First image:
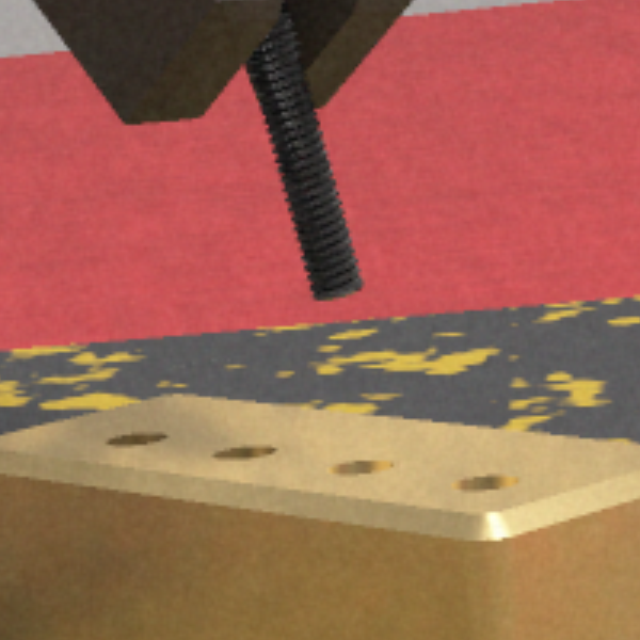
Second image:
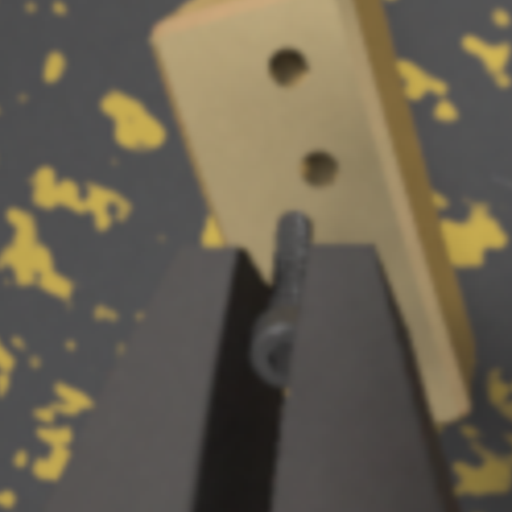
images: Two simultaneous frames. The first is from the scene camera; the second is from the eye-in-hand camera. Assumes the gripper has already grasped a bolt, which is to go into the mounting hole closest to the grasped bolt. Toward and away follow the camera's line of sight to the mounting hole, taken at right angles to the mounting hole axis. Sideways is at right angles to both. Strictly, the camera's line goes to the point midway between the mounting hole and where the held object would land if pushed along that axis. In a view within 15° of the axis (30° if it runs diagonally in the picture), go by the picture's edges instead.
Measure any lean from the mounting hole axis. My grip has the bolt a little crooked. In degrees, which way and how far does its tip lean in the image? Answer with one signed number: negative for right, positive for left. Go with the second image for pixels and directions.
9°
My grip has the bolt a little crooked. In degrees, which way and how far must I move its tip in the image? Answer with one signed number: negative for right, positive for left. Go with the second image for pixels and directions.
-9°
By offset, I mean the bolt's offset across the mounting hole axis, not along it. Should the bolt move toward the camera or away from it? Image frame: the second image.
toward
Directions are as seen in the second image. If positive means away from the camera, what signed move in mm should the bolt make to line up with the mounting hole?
-1 mm
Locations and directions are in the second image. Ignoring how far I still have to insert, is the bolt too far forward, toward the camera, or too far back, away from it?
It's too far back.
